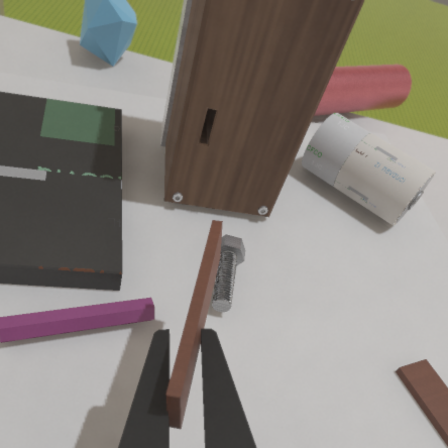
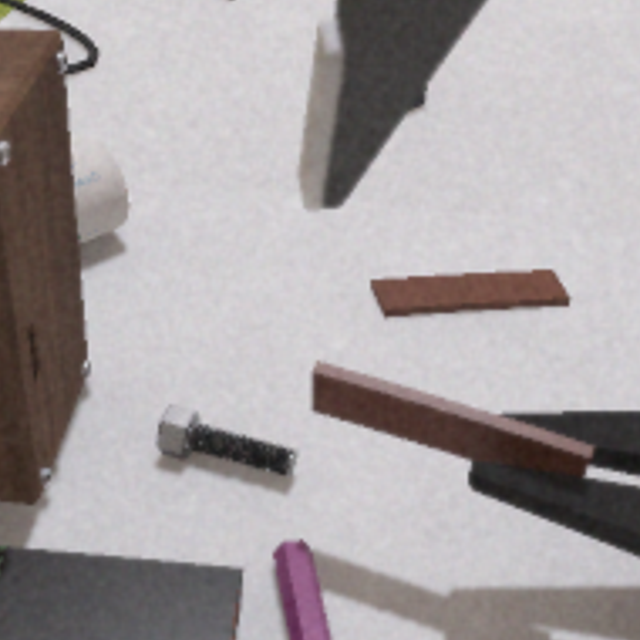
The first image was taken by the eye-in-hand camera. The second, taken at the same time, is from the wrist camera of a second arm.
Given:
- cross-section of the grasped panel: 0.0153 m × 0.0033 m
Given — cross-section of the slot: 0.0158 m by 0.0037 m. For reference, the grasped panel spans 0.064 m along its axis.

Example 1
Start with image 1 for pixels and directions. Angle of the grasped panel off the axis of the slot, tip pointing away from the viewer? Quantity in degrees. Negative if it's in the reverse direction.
5

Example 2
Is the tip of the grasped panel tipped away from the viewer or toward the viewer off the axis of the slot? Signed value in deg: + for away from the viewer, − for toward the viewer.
5

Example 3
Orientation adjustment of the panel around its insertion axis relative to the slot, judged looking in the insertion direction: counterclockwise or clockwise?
clockwise

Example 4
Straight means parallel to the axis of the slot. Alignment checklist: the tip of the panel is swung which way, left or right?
right

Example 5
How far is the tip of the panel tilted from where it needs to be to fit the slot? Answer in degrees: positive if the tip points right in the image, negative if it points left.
+12°
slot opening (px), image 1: (207, 127)
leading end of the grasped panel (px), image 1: (216, 238)
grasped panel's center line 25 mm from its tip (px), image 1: (202, 294)
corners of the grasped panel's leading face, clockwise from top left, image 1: (212, 219), (222, 220), (220, 257), (210, 255)
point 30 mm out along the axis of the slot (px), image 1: (211, 172)
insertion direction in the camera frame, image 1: [-0.03, -0.78, 0.62]
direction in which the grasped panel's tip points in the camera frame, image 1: [0.19, -0.73, 0.66]
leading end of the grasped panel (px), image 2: (314, 386)
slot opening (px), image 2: (34, 351)
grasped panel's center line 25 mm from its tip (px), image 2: (419, 418)
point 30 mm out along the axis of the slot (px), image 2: (159, 366)
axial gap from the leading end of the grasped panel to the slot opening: 66 mm
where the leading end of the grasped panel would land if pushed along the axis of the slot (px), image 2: (34, 351)
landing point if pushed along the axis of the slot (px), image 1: (207, 127)
